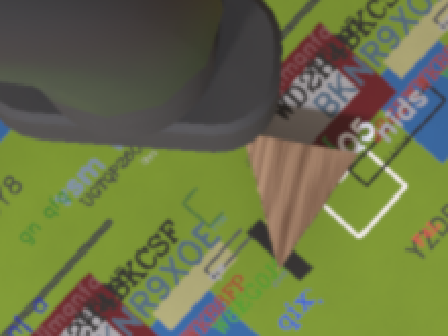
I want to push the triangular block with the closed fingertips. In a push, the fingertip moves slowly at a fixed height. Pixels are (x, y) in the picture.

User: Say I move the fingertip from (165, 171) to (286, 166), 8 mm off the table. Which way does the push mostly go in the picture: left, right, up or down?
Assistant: right

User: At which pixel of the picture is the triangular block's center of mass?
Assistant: (293, 186)

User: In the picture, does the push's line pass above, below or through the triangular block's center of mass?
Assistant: Above it

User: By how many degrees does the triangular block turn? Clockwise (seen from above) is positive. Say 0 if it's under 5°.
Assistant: 19
